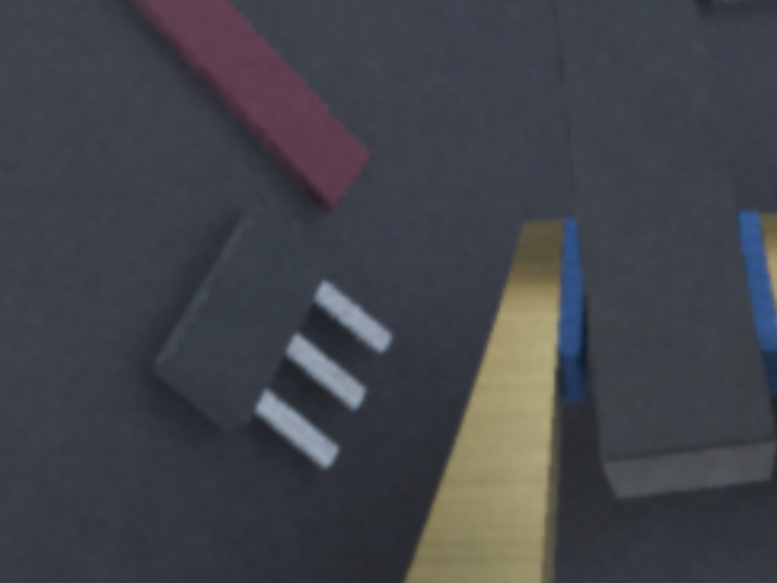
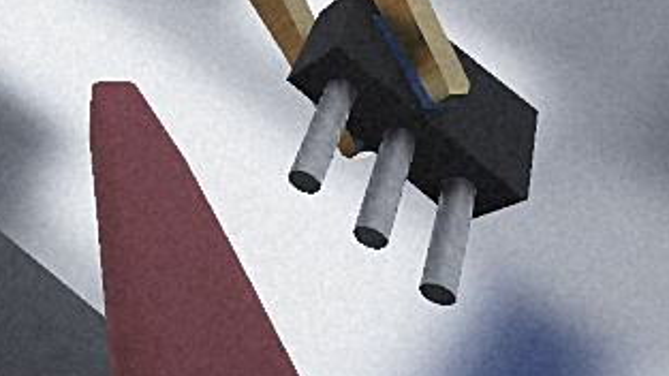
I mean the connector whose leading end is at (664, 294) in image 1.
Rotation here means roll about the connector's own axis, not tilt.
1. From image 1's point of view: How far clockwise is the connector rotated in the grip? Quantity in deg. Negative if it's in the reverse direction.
-5
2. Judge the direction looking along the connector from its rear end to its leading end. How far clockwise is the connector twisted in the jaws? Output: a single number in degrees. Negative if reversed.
-5
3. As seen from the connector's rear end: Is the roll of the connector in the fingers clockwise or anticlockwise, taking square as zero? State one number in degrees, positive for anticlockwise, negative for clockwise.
5
